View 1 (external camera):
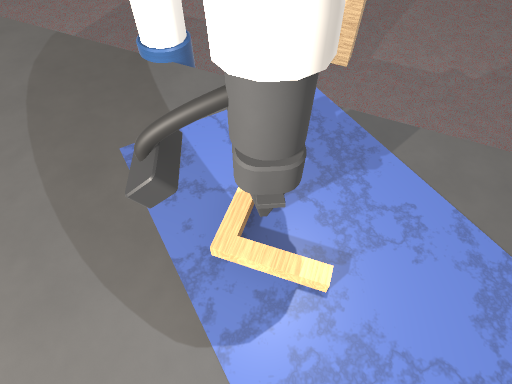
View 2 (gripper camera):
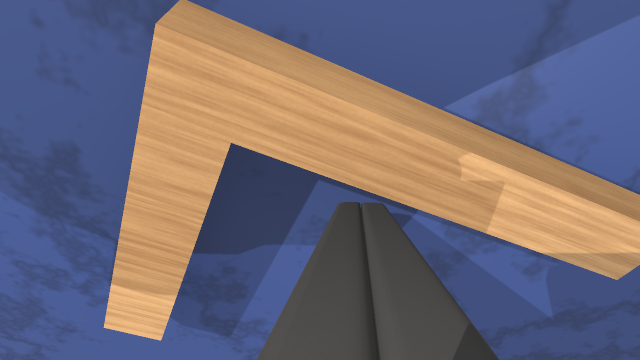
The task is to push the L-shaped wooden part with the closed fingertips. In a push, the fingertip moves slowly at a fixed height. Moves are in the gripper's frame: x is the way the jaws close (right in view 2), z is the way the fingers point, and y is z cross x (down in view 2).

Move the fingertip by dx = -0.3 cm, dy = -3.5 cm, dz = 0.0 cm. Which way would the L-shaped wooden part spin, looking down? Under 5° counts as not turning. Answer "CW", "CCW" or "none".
CCW
